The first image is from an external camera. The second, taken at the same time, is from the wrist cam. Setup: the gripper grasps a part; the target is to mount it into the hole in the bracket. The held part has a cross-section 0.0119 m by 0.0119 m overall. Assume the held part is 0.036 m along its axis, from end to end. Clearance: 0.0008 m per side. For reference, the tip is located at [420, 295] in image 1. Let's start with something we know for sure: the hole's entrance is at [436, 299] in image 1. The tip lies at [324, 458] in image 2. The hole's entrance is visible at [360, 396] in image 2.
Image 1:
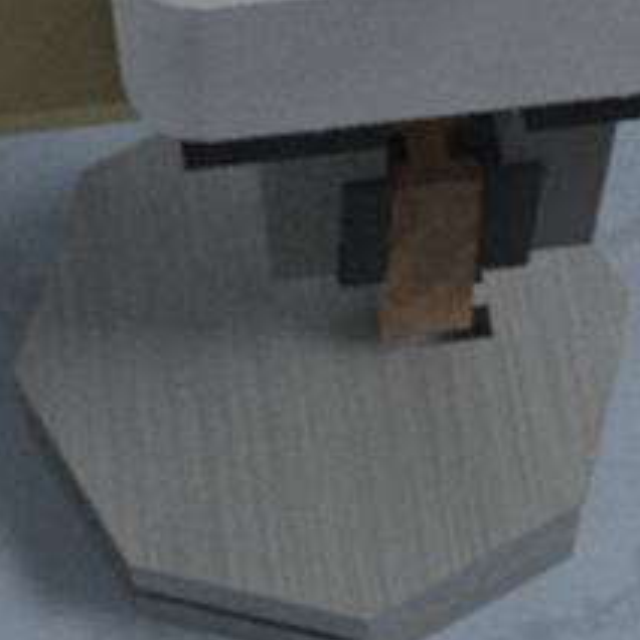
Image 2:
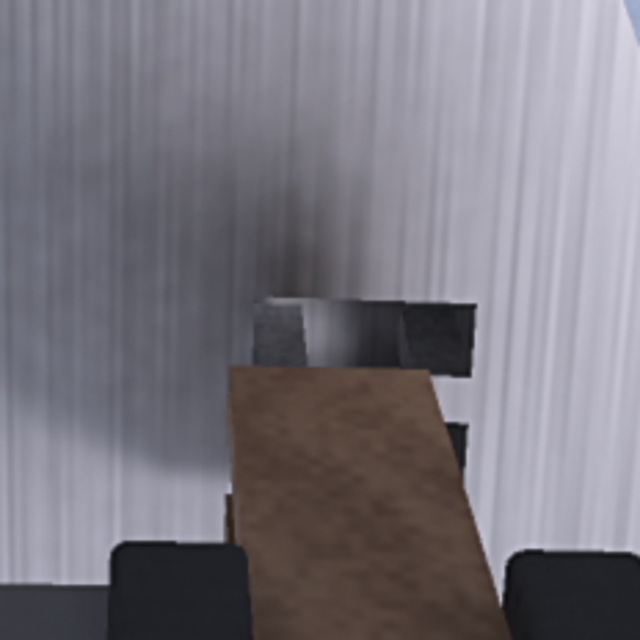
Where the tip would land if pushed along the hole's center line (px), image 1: [420, 310]
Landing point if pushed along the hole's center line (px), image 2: [319, 413]

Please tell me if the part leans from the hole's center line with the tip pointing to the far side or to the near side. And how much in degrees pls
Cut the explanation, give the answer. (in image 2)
Far side, 3.9 degrees

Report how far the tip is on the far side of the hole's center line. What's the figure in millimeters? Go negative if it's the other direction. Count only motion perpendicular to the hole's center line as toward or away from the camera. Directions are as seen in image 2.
+0.9

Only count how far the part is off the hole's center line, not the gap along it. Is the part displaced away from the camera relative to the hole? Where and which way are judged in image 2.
Yes

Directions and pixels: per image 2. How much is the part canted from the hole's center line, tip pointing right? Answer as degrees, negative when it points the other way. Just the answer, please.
-2.0

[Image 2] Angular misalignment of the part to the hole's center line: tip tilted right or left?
Left
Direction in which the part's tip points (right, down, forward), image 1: [-0.02, 0.52, 0.85]
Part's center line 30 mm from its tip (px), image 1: [425, 170]
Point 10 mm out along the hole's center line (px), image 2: [377, 501]
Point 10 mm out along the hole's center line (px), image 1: [438, 265]
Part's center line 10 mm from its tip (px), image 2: [342, 562]
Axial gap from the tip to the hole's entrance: 4.5 mm

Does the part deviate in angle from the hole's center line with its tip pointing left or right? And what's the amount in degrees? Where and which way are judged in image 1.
Left, 0.6 degrees
